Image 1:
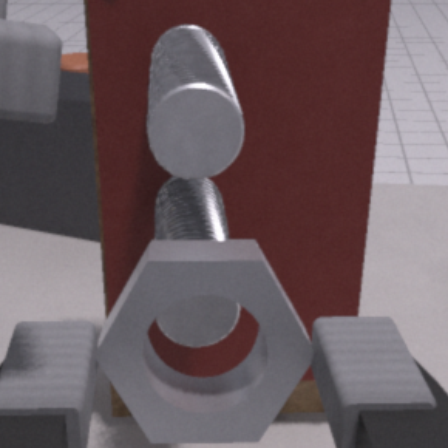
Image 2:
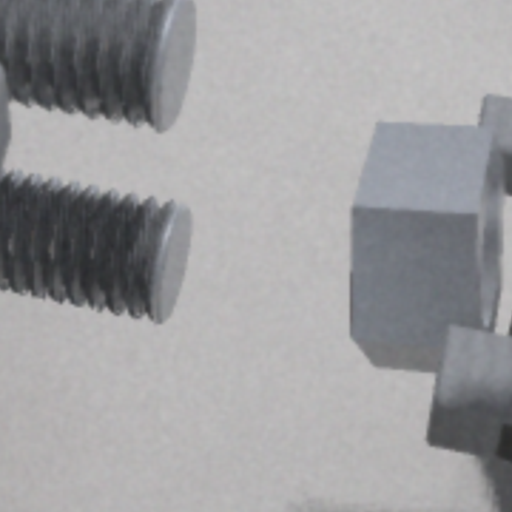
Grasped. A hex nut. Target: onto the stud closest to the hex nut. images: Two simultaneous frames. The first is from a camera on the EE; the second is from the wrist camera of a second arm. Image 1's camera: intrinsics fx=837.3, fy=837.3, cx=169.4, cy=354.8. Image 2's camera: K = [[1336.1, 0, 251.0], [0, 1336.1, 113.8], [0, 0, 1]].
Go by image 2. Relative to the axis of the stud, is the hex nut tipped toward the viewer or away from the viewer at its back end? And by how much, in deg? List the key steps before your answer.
If it were straight, the hex nut would be seen about 88° from end-on
It's seen about 79° from end-on
Its back end leans 88 - 79 = 9° toward the viewer, so its leading end points away from the viewer
=> toward, 9°
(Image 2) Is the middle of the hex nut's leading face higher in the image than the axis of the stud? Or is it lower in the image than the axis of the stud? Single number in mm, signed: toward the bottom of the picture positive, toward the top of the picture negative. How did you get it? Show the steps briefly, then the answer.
Leading end at (374, 245), stud at (176, 264)
Gap along the axis ≈ 24.0 mm
Pushed straight on, it lands at (177, 206)
Its miss has a component of 57.2 px toward the top of the picture
Scale that way ≈ 8.19 px/mm
Offset = 57.2 / 8.19 = 7.0 mm
=> -7.0
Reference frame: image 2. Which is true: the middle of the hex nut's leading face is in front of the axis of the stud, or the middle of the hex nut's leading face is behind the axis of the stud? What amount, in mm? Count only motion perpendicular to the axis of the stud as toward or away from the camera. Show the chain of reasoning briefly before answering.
Image 2: leading end at (374, 245), stud at (176, 264)
Image 1: leading end at (202, 325), stud at (197, 310)
Let g be the gap along the axis, d the offset away from image 2's camera, and s the offset downward in image 2
s ≈ -7.0 mm
In image 2 it looks 22.2 mm out along the axis: 0.98 g + 0.18 d = 22.2
In image 1 it looks 0.6 mm across the axis (right is positive): 0.64 d - 0.77 s = 0.6
Solving: g = 24.0 mm, d = -7.5 mm
=> in front, 7.5 mm
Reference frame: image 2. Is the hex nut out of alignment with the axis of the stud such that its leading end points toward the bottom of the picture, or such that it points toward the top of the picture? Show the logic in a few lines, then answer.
Leading end at (374, 245)
10 mm back along its center line: (459, 252)
If it were straight, that would be at (458, 262)
The difference has a component of 10.4 px toward the top of the picture
At about 8.65 px/mm, that's 10.4 / 8.65 = 1.2 mm
Its back end leans asin(1.2 / 10) = 7° that way, so its leading end points toward the bottom of the picture
=> down
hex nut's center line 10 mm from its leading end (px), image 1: (204, 346)
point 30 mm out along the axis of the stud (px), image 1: (204, 404)
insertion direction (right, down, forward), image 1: [-0.01, -0.51, 0.86]
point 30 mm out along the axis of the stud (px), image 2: (413, 313)
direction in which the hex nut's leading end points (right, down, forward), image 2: [-0.96, -0.04, 0.29]
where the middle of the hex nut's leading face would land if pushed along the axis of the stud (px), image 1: (196, 258)
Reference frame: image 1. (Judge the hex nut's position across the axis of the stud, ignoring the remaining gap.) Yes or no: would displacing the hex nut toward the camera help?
No
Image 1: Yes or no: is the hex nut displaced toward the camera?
Yes
